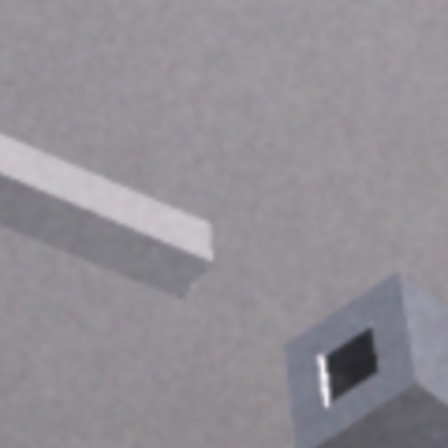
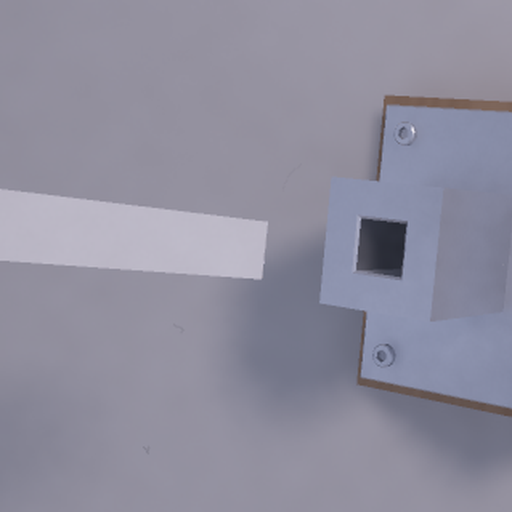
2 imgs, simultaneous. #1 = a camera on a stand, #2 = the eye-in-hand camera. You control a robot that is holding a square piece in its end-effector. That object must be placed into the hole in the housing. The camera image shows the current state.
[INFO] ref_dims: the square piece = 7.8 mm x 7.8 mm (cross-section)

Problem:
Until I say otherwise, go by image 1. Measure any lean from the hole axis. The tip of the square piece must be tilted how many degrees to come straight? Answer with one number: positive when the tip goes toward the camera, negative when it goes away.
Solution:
-11°
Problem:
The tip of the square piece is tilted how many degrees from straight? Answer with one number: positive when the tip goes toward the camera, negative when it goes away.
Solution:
+11°
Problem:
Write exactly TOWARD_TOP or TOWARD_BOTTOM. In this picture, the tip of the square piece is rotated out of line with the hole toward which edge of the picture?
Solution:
TOWARD_TOP
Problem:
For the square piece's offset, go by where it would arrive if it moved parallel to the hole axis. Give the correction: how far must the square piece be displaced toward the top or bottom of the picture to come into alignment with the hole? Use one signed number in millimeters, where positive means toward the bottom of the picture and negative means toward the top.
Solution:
-1 mm
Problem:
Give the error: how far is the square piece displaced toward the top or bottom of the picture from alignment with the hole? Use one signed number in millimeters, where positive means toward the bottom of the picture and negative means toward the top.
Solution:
+1 mm
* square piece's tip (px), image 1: (196, 261)
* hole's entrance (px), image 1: (348, 363)
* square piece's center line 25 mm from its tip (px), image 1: (38, 195)
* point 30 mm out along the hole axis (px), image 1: (213, 266)
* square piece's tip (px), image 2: (248, 248)
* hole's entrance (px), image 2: (379, 247)
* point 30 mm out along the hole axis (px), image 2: (265, 247)
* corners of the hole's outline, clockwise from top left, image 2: (359, 218), (405, 223), (399, 277), (354, 270)
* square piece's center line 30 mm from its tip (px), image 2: (36, 228)
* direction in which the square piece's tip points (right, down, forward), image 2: [0.68, 0.07, 0.73]
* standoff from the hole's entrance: 33 mm
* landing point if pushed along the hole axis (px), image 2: (375, 248)
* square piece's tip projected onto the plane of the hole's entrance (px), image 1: (344, 367)
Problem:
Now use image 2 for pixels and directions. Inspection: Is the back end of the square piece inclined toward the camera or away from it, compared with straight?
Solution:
The back end is inclined 15° away from the camera.
